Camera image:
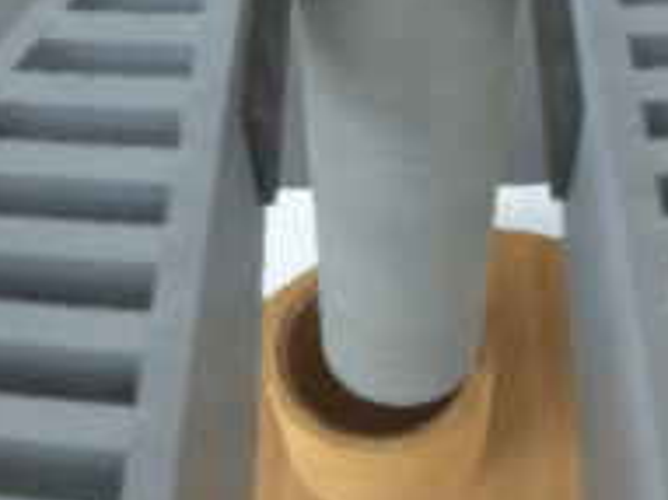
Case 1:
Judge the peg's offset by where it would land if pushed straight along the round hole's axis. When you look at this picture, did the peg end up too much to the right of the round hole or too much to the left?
right

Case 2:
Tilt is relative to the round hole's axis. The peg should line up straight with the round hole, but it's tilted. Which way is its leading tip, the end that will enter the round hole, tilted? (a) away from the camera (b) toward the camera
b

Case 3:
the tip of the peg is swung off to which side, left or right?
left

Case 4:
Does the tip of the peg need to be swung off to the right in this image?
Yes.
